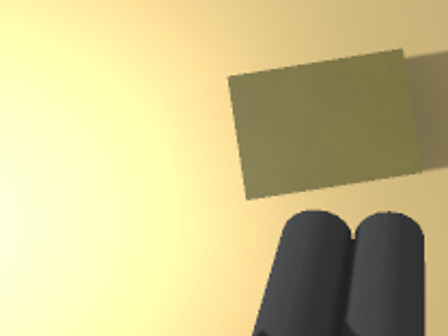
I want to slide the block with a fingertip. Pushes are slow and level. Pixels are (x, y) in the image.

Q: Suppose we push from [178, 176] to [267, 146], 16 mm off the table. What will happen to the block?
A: It slides along with almost no turn.
